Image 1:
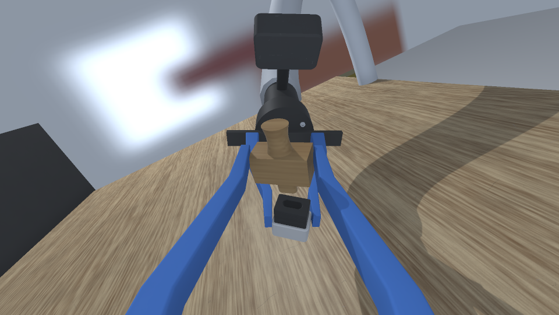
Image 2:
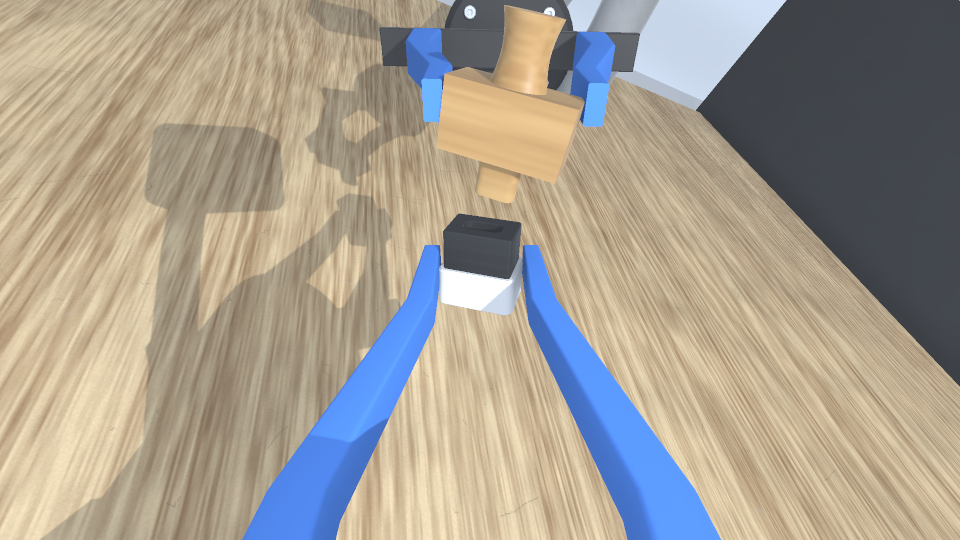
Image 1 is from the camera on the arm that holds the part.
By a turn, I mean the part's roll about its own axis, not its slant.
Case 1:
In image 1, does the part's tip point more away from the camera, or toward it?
Away
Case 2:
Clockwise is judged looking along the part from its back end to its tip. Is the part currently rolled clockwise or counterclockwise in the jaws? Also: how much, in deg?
Clockwise, 16°
